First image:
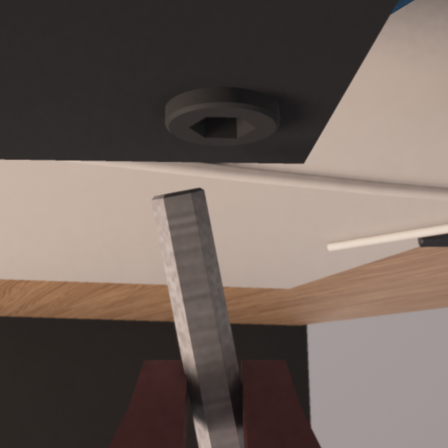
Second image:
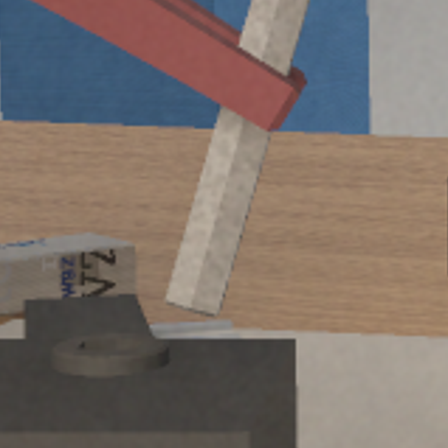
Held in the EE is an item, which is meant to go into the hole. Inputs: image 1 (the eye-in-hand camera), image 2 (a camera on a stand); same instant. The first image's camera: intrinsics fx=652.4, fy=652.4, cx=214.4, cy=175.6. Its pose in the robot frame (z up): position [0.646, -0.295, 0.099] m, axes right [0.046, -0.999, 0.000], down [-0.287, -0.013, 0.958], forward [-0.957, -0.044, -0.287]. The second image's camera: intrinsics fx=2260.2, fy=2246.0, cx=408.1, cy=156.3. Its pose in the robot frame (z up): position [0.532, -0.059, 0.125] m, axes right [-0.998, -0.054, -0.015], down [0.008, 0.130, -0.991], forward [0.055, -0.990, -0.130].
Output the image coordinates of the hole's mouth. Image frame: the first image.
[222, 128]

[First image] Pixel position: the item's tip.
[177, 191]

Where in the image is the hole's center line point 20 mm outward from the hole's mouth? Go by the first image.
[223, 311]

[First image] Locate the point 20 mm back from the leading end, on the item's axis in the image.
[207, 351]

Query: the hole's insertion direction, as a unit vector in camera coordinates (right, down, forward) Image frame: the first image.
[0.00, -0.96, 0.29]

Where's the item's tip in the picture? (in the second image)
[191, 311]

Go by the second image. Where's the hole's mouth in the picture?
[110, 344]

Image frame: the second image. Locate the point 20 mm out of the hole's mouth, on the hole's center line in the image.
[104, 164]

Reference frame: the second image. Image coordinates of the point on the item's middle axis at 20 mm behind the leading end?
[242, 132]

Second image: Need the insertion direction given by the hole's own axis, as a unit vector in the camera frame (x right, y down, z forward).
[0.01, 0.99, 0.13]

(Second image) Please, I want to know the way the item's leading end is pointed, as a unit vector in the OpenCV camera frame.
[-0.27, 0.96, -0.06]

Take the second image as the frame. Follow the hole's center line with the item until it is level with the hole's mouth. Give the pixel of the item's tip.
[192, 354]

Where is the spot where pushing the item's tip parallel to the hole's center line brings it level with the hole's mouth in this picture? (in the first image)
[177, 155]

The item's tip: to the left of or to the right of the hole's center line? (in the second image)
Right

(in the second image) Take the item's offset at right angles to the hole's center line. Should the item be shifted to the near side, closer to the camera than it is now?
No

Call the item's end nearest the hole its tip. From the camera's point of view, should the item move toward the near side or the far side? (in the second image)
Toward the far side.

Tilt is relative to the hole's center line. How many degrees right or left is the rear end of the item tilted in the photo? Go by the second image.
17.7° right.

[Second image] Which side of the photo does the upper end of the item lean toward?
The right.

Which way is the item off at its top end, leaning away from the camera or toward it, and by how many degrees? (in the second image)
Away from the camera, 9.2°
